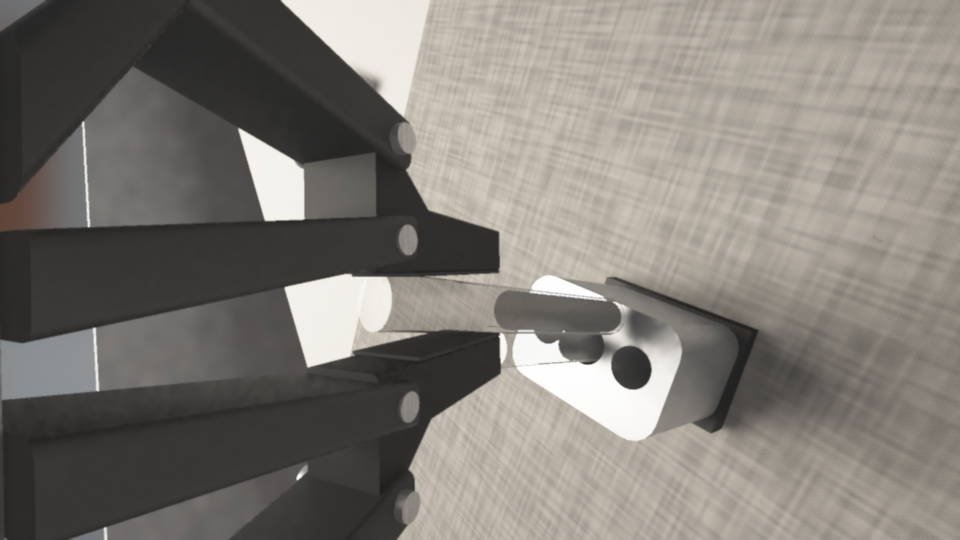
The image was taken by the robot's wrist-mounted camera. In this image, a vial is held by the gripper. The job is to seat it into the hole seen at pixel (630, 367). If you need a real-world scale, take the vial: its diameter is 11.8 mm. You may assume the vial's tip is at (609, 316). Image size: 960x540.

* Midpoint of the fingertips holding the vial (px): (471, 302)
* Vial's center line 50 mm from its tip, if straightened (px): (508, 311)
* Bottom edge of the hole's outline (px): (632, 390)
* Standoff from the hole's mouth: 6 mm
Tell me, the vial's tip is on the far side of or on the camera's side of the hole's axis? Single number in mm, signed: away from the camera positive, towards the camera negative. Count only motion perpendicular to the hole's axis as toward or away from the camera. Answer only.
3
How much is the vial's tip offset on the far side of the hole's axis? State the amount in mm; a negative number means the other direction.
3
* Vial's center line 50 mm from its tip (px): (507, 309)
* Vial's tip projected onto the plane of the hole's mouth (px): (619, 317)
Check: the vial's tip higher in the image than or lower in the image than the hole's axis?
Higher
